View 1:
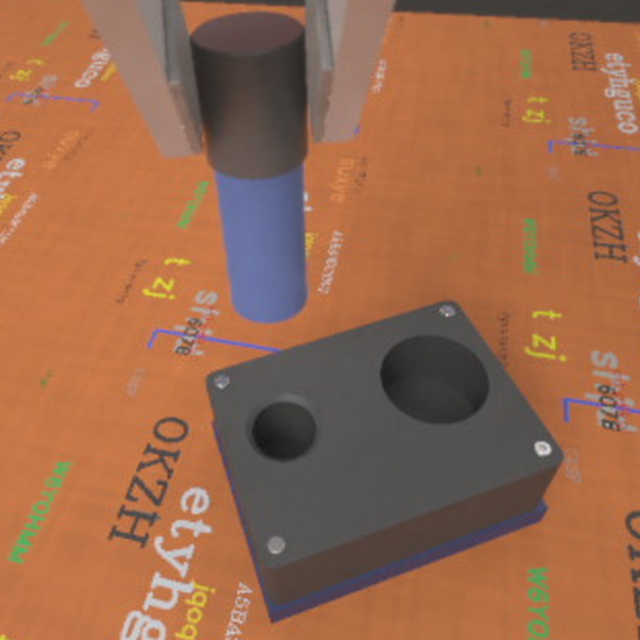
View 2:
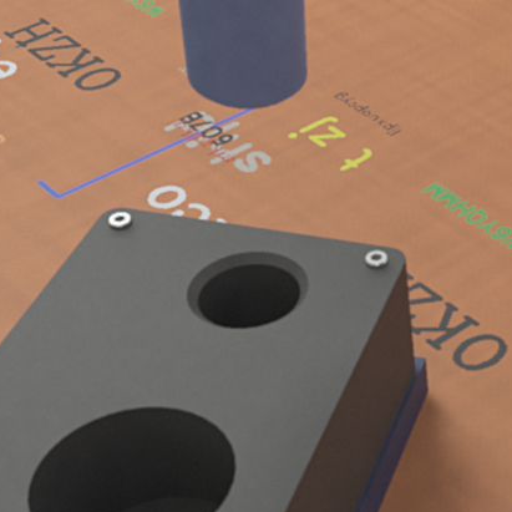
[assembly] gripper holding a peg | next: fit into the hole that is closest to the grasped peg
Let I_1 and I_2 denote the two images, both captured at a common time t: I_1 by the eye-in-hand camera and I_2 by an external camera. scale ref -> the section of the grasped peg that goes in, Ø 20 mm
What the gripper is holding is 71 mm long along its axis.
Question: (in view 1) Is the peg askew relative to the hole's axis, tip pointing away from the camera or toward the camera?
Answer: toward

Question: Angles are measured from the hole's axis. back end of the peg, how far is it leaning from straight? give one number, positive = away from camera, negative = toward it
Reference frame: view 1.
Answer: +6.4°

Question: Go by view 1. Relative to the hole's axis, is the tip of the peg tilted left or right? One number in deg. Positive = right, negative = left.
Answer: -0.7

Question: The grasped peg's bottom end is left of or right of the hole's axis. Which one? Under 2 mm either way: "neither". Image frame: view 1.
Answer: neither

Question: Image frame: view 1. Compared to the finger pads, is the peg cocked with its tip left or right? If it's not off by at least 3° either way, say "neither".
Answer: neither

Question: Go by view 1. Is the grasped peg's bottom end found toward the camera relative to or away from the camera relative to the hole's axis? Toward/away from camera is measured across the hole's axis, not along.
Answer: away

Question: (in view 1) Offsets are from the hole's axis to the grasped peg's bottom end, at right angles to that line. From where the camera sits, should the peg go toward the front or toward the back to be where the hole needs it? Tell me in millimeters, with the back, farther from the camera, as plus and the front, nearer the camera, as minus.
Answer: -8.7 mm

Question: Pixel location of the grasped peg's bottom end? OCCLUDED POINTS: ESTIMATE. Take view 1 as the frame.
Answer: (269, 299)

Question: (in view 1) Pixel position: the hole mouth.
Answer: (283, 426)

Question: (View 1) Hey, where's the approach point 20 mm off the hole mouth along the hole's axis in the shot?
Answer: (280, 390)

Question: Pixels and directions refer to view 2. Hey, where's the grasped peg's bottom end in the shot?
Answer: (248, 77)

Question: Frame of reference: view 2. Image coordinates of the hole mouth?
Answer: (248, 289)

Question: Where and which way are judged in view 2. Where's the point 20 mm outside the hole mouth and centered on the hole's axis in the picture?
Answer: (232, 207)

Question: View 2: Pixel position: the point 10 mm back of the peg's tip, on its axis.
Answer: (244, 27)

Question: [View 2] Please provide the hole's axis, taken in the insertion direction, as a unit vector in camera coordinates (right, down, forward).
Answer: [-0.03, 0.73, 0.69]

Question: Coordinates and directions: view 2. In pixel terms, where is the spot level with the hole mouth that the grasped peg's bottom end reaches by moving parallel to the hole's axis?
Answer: (286, 300)

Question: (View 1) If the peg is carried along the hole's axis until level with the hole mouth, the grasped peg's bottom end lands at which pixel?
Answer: (279, 402)
